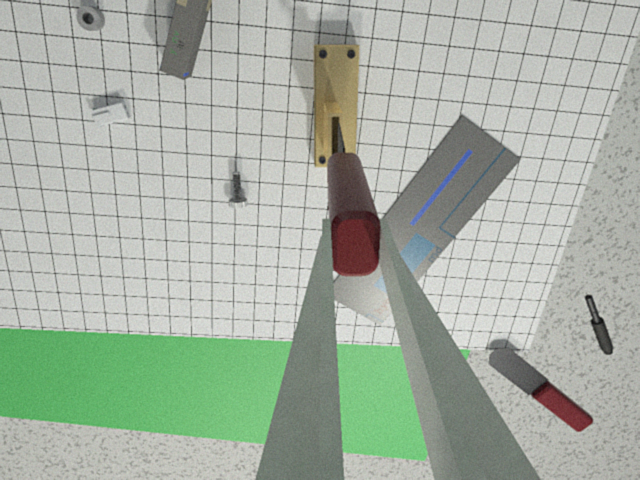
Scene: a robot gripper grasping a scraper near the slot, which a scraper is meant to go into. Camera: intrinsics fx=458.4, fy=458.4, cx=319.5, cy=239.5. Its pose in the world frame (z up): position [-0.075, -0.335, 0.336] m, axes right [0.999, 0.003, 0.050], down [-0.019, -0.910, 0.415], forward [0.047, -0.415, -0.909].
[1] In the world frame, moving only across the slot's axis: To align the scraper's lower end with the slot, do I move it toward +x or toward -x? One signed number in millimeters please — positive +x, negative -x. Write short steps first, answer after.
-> Move to the right ≈ -0.6 mm, along [1.00, 0.00, 0.00]
Move toward the bottom of the picture ≈ 2.1 mm, along [0.00, -1.00, 0.00]
x: -0.6 × 1.0 + 2.1 × 0.0 = -0.6 mm
Answer: -0.6

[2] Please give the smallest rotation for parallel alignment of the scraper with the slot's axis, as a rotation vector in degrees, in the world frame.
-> [0, 3, 0]

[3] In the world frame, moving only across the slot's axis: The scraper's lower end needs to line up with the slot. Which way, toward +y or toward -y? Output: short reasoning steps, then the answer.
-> Move to the right ≈ -0.6 mm, along [1.00, 0.00, 0.00]
Move toward the bottom of the picture ≈ 2.1 mm, along [0.00, -1.00, 0.00]
y: -0.6 × 0.0 + 2.1 × -1.0 = -2.1 mm
Answer: -y

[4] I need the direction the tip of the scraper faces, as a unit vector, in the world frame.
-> [0.05, 0.00, -1.00]

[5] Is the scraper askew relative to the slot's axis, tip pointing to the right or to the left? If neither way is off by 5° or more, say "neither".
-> neither

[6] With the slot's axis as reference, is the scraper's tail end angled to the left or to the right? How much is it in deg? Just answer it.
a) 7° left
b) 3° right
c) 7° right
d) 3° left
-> d

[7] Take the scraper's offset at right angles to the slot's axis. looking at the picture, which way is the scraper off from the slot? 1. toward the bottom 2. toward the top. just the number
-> 2

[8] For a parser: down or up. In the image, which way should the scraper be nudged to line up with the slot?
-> down

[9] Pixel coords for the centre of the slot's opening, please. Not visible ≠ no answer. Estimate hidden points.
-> (335, 140)

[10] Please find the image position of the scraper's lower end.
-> (338, 142)

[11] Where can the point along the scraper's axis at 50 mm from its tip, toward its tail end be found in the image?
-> (342, 164)

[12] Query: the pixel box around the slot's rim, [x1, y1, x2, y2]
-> [331, 116, 339, 162]

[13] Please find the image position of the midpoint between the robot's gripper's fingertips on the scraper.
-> (352, 229)

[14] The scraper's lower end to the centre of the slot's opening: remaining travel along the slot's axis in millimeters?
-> Can't tell exactly from nearly end-on: roughly 0 to 23 mm. A look from the side would help.

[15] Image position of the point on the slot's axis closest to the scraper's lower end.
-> (337, 145)

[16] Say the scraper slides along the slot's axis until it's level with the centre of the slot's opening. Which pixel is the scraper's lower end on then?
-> (336, 136)
